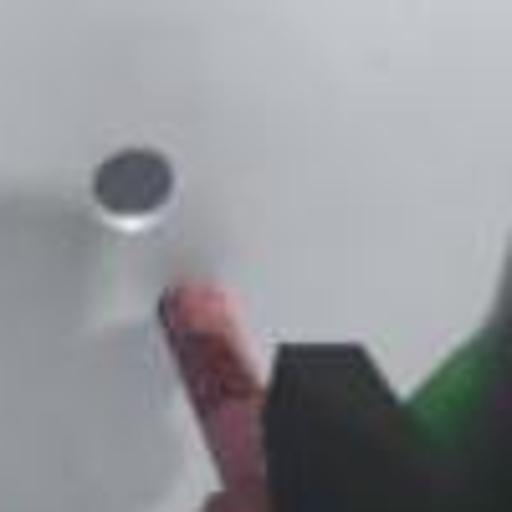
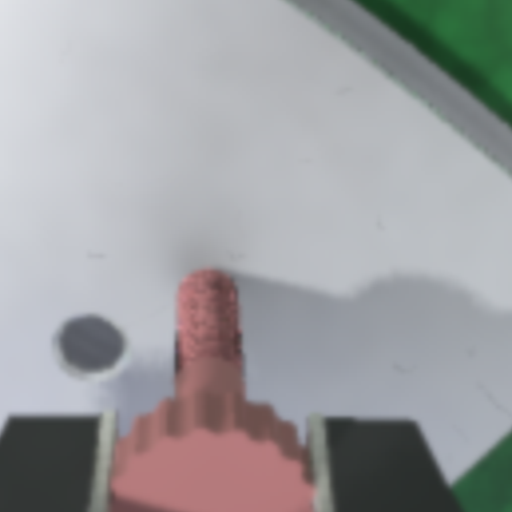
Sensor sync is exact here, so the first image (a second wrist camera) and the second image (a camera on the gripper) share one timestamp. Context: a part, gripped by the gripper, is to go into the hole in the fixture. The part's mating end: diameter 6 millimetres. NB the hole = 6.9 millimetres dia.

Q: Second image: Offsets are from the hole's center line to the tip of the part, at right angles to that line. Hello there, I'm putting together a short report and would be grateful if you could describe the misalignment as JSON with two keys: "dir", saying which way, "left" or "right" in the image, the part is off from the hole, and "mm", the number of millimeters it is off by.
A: {"dir": "right", "mm": 10.8}

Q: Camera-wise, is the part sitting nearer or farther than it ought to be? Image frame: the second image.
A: nearer

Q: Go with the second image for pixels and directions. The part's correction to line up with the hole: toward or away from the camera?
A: Away

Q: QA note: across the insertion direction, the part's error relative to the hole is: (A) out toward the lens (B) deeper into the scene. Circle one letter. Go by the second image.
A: A

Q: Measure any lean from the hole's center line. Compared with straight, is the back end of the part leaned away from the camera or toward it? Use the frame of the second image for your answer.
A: Toward the camera

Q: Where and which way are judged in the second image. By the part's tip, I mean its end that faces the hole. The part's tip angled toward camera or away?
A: away

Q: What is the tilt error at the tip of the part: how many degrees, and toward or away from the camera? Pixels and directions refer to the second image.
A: 2° away from the camera
